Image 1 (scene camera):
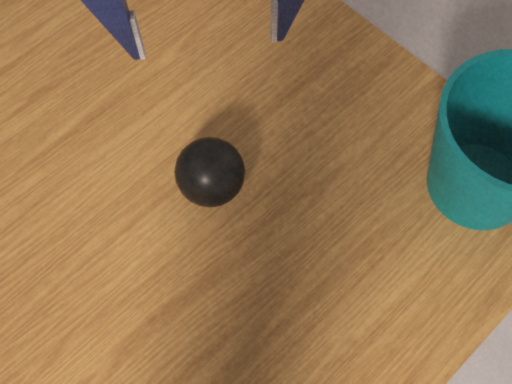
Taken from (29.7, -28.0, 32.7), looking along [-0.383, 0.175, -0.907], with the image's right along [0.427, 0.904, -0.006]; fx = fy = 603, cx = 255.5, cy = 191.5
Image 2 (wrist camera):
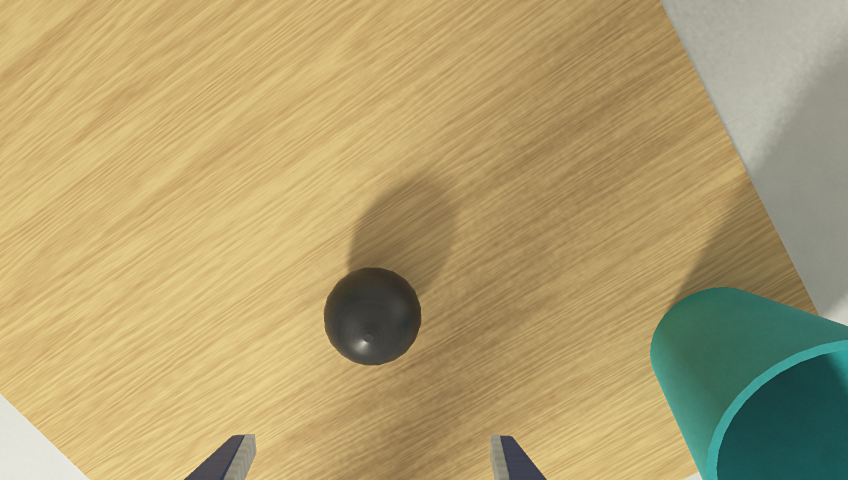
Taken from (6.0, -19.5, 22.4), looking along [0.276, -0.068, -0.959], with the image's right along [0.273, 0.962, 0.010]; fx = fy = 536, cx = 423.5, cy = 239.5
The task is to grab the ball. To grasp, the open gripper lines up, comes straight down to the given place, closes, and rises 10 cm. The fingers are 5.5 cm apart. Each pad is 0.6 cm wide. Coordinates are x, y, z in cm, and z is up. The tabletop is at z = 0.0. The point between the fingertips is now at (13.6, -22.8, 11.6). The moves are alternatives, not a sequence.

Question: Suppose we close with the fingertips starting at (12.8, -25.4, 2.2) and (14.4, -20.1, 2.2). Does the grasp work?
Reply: No.

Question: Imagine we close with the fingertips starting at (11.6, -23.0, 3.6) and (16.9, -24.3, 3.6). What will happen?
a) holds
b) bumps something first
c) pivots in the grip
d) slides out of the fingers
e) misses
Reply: d

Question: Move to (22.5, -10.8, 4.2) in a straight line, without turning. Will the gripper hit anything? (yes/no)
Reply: yes
